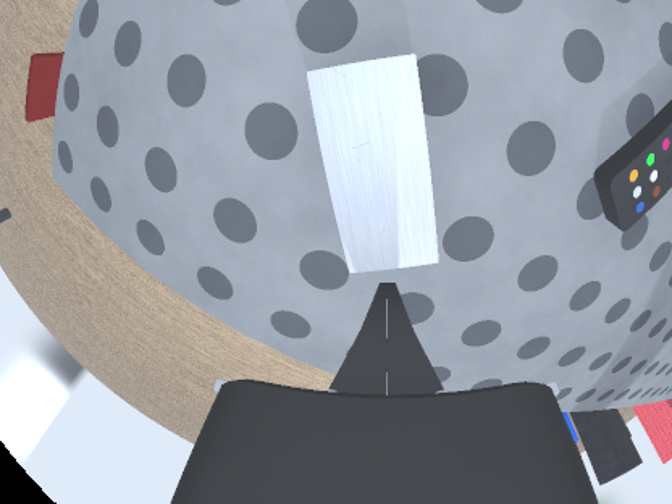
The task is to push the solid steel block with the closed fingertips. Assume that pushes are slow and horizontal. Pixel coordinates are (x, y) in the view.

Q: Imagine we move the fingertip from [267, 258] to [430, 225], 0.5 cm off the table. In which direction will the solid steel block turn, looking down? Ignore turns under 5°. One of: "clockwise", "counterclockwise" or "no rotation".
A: counterclockwise
